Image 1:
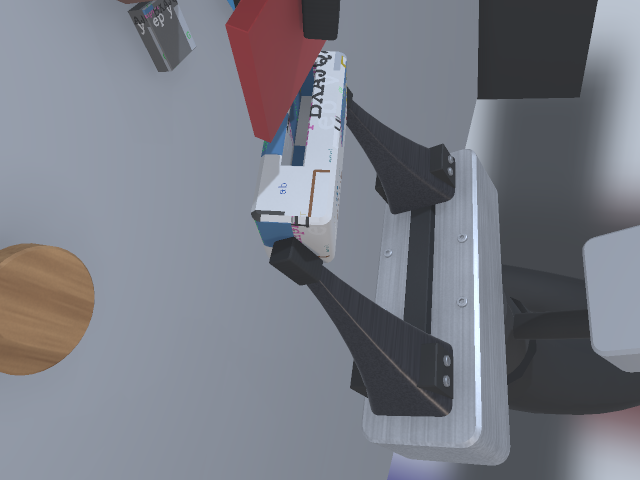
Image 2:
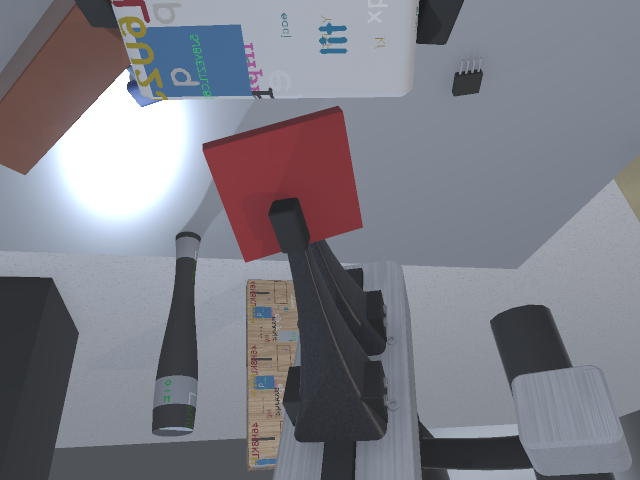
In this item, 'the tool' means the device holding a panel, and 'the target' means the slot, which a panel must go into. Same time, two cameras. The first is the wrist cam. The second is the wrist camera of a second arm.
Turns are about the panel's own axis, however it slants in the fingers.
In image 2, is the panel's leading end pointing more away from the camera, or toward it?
toward

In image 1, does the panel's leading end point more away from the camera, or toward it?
away

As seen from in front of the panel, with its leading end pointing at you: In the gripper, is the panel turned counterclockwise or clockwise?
counterclockwise

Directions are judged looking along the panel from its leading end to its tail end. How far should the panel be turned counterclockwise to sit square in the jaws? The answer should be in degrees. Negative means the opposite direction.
-19

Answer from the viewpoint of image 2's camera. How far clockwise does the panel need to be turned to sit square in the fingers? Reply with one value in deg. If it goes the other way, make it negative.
+19
